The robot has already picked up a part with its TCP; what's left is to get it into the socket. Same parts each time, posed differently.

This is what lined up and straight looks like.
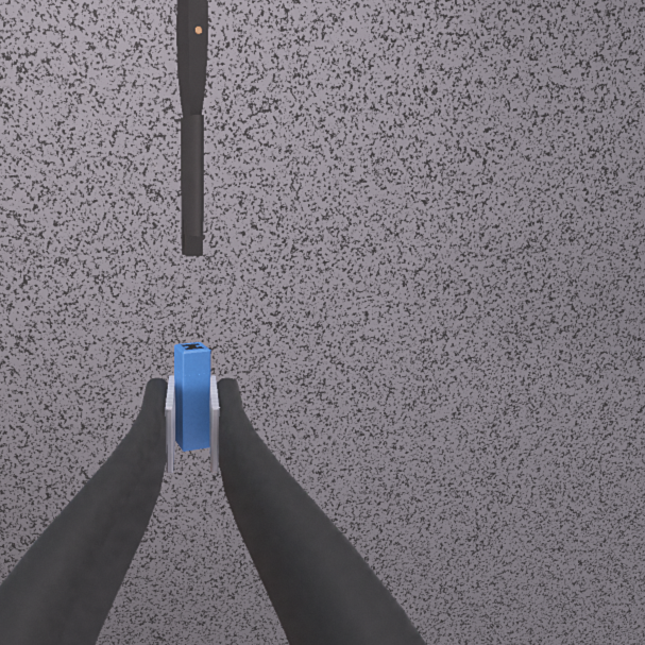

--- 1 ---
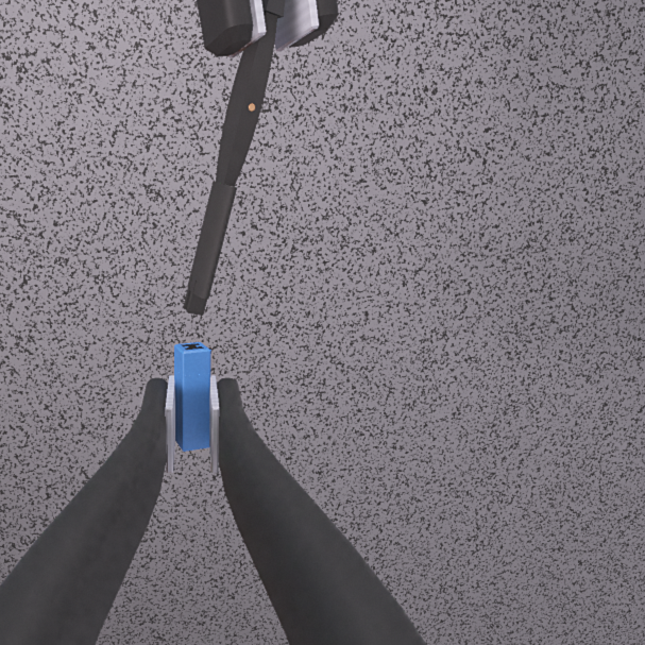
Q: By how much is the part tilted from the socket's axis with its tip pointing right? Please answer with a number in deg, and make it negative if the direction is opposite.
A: -14

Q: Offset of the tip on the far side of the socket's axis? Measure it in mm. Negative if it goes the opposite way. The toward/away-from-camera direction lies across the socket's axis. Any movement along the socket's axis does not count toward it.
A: -1

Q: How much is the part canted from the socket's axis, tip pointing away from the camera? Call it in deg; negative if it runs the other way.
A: 2
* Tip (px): (192, 311)
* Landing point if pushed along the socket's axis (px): (193, 348)
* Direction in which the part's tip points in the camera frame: [-0.23, 0.92, 0.30]

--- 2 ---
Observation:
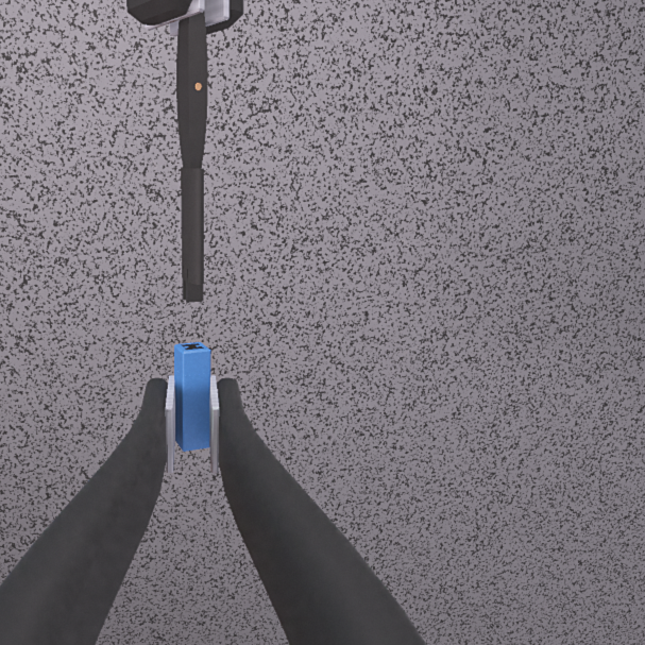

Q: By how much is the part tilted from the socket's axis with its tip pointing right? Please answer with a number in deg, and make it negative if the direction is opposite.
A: 0

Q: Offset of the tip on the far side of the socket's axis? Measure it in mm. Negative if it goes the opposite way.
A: 0

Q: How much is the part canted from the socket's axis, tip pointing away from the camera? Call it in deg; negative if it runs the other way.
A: 2
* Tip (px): (192, 300)
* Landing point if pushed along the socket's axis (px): (192, 346)
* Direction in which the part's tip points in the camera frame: [0.00, 0.95, 0.31]

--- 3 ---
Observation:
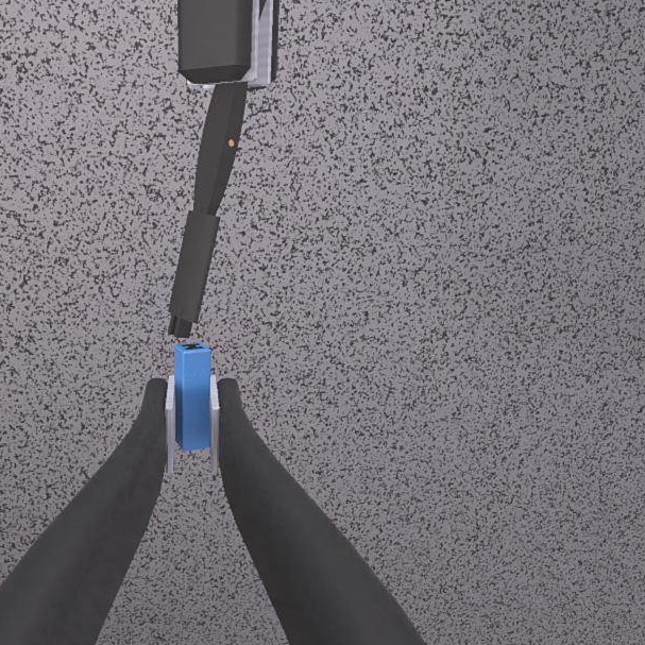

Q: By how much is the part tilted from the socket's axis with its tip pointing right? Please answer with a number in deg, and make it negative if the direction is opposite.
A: -12

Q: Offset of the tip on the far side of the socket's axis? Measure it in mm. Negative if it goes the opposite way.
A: 2

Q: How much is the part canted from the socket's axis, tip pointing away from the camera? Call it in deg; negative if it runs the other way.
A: -3
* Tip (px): (178, 335)
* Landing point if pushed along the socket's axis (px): (178, 344)
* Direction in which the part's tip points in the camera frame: [-0.21, 0.95, 0.23]
